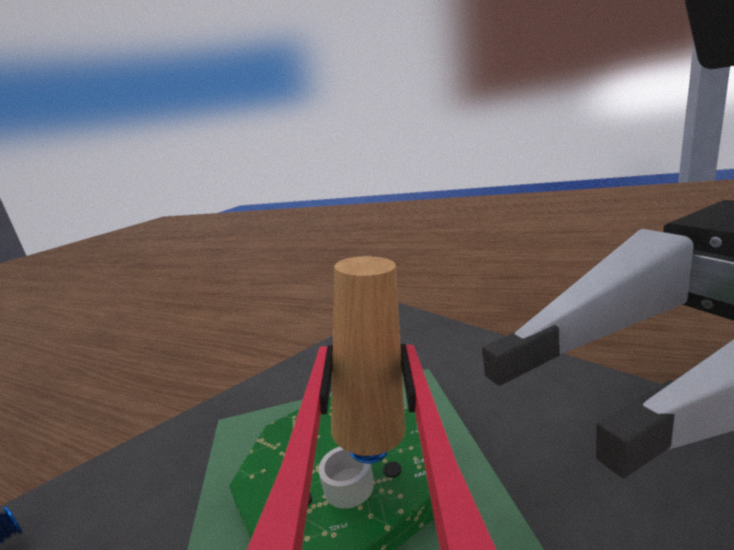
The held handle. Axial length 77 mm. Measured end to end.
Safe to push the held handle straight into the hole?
No. Tilt the held handle's top 7° left, pivoting on its tip. Move the held handle 11 mm left and 4 mm farther from the camera. Then slide it straight in.
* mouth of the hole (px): (344, 464)
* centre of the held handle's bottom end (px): (368, 449)
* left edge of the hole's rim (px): (324, 469)
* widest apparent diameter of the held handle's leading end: 37 px
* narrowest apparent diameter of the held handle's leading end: 27 px
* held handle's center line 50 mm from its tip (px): (366, 336)
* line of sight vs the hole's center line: 46°
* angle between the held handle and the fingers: 90°
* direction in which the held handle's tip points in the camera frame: [0.02, 0.94, 0.34]
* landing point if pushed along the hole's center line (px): (371, 466)
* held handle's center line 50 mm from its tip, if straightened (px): (347, 338)
